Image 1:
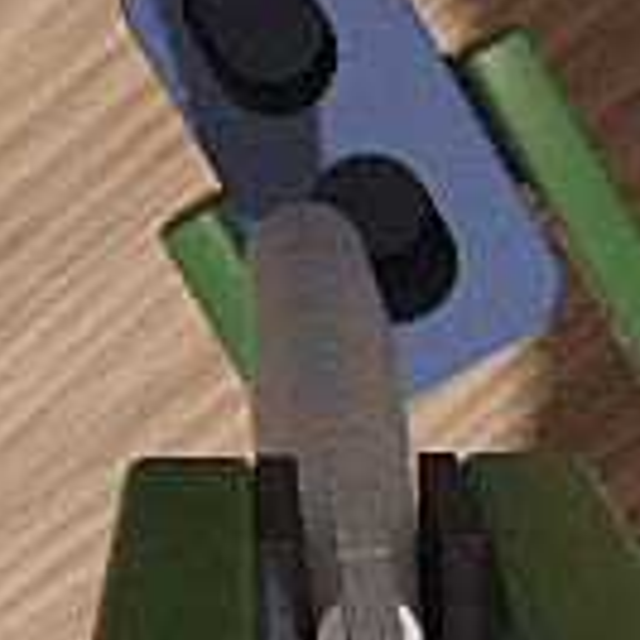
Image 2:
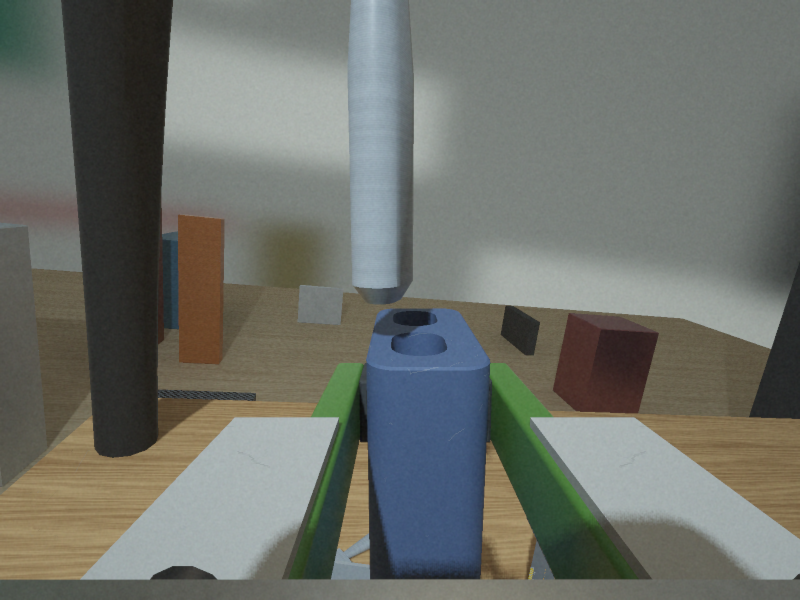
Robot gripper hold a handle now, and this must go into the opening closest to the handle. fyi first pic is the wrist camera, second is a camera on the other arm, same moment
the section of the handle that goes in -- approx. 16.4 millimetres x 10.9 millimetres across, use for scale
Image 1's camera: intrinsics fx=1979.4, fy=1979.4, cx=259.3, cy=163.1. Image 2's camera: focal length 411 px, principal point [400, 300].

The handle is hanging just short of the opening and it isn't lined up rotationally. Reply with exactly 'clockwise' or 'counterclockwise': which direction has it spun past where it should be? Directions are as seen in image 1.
clockwise

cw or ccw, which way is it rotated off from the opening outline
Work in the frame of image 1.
cw

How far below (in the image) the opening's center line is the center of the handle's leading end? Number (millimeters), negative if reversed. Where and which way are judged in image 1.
2

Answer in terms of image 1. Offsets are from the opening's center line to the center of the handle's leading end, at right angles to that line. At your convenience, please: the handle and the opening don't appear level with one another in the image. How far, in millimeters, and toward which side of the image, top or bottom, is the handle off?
Toward the bottom, 2 mm
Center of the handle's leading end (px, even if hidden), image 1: [307, 282]
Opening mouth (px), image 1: [382, 239]
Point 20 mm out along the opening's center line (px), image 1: [398, 279]
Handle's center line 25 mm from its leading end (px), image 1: [317, 343]
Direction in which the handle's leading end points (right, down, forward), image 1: [-0.01, -0.14, 0.99]
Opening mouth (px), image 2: [418, 343]
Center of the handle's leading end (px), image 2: [383, 300]
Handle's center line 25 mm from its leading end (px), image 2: [382, 183]
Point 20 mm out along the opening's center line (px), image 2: [419, 252]
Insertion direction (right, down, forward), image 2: [0.00, 0.98, 0.19]
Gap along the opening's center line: 9 mm
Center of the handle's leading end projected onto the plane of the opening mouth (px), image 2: [383, 340]
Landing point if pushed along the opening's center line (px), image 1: [303, 263]
